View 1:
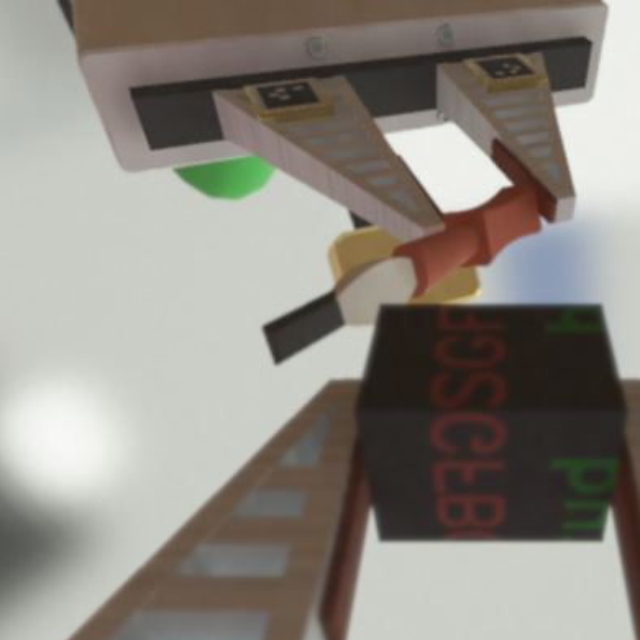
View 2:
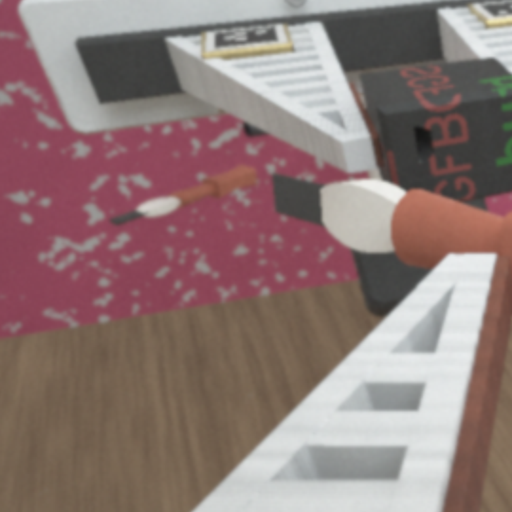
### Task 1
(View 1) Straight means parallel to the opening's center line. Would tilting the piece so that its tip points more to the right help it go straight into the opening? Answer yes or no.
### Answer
yes

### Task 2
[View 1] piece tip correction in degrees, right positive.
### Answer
29

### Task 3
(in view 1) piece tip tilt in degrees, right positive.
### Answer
-29

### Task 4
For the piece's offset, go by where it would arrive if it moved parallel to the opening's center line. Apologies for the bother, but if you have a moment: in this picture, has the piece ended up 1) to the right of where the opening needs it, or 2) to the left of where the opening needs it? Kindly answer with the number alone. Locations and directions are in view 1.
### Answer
2

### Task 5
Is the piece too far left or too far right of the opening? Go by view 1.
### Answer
left
